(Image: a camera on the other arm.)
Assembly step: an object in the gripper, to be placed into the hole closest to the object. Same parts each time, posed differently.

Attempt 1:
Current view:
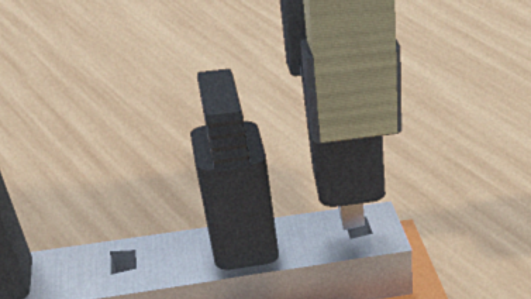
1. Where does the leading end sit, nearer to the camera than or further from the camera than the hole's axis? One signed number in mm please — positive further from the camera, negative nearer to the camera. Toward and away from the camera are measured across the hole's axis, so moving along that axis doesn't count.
-6.0
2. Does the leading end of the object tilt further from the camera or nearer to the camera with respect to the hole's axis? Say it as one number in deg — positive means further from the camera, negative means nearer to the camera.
3

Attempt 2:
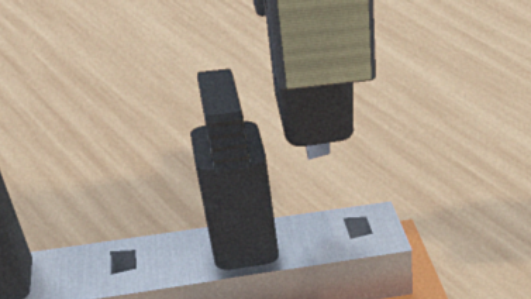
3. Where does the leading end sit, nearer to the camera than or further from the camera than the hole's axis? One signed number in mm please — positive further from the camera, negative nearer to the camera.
3.0
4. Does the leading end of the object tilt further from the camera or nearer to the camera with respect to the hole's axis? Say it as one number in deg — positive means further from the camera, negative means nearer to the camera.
19

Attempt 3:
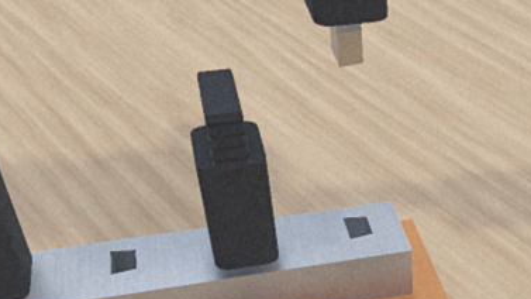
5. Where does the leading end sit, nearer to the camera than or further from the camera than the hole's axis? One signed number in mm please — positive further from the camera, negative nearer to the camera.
0.0
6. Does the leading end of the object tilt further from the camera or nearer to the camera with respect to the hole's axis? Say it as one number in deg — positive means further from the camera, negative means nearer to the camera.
-1
